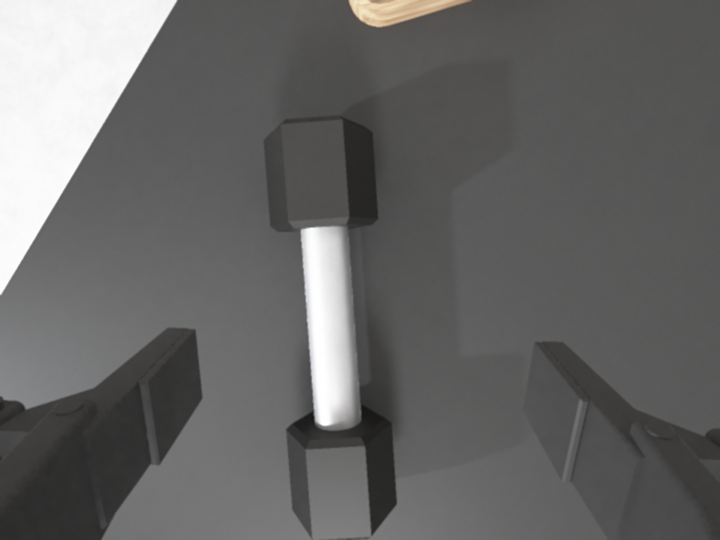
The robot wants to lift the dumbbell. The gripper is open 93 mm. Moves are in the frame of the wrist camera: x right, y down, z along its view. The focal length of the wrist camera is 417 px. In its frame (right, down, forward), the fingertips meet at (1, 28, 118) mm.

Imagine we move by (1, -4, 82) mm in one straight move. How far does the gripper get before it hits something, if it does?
All the way

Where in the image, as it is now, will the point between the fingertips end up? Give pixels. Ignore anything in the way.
(364, 321)

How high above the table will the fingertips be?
38 mm

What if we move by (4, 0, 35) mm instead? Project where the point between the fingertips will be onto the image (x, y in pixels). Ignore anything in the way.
(372, 347)

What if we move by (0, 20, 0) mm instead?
(362, 439)

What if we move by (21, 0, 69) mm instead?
(408, 333)

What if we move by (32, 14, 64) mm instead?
(434, 366)

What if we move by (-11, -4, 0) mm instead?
(325, 354)

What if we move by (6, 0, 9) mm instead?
(381, 363)

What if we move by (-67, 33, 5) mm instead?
(135, 477)
